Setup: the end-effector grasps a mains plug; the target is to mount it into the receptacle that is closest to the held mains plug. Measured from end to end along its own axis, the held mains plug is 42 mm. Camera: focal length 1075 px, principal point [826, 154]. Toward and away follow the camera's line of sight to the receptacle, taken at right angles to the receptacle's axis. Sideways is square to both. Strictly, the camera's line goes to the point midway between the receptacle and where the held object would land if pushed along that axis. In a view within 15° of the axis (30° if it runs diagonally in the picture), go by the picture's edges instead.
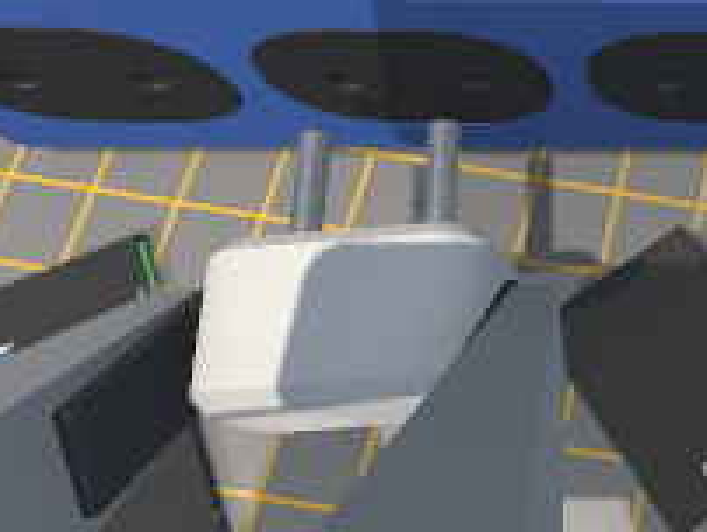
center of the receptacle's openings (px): [409, 81]
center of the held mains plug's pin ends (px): [380, 128]
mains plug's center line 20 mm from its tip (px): [370, 256]
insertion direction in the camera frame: [-0.02, -0.93, 0.35]
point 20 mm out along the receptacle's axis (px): [393, 209]

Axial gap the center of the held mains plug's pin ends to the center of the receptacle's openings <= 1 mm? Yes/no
no
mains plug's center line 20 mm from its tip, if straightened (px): [362, 258]
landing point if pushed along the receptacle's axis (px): [385, 89]

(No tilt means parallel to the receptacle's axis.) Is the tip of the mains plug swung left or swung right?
It's swung left.

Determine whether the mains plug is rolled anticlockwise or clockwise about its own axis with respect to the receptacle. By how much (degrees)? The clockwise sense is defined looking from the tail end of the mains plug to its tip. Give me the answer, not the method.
3° anticlockwise

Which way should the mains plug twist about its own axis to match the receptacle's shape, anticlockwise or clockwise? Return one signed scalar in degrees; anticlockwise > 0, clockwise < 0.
-3

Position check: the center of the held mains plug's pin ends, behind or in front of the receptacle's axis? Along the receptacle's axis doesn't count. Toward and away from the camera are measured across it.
behind

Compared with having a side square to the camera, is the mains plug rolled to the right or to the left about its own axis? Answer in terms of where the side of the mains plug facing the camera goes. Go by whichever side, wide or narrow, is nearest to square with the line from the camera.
left
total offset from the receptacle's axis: 5 mm
